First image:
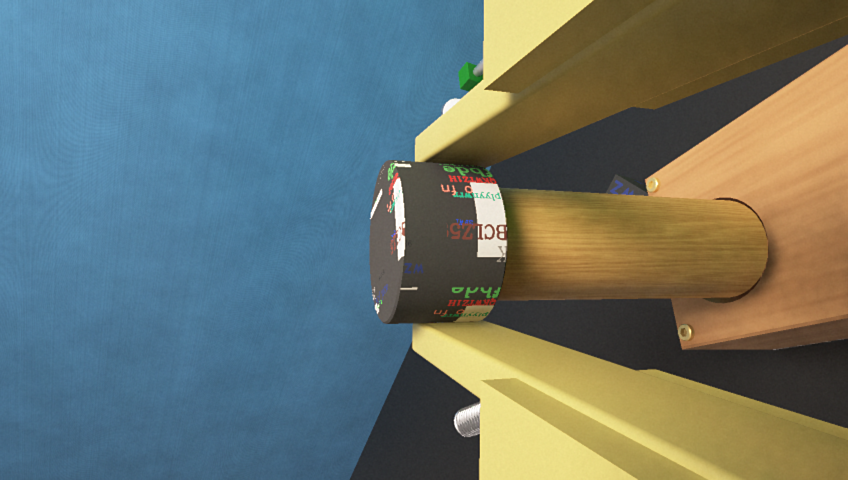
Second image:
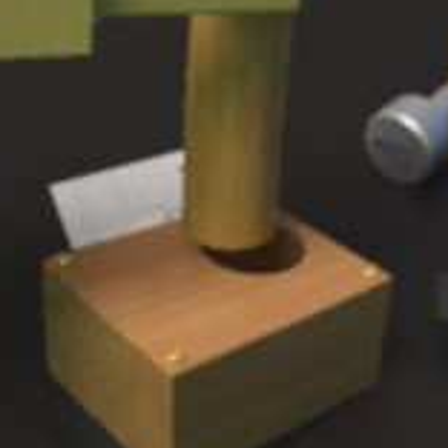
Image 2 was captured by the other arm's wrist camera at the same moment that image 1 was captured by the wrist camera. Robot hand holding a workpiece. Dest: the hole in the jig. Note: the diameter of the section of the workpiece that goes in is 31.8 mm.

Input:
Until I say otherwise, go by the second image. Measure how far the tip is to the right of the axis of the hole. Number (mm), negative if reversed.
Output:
-9.1
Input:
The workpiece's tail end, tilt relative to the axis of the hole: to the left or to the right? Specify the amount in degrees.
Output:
left, 1°
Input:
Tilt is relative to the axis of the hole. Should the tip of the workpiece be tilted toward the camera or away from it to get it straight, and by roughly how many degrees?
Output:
Away from the camera, 2°
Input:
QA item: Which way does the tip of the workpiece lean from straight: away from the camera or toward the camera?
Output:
The tip leans 2° toward the camera.
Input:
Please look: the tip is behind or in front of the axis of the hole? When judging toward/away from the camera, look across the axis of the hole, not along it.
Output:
in front
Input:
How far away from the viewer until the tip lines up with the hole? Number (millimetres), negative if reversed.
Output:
3.8
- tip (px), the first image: (721, 248)
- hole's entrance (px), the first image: (718, 250)
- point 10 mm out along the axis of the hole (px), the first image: (695, 248)
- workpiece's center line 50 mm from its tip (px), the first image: (589, 246)
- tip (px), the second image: (227, 226)
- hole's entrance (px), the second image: (252, 246)
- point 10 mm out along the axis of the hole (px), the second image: (254, 221)
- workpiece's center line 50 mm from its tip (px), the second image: (236, 87)
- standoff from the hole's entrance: 9.1 mm
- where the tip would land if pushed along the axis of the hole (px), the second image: (226, 249)
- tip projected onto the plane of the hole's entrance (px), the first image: (743, 250)
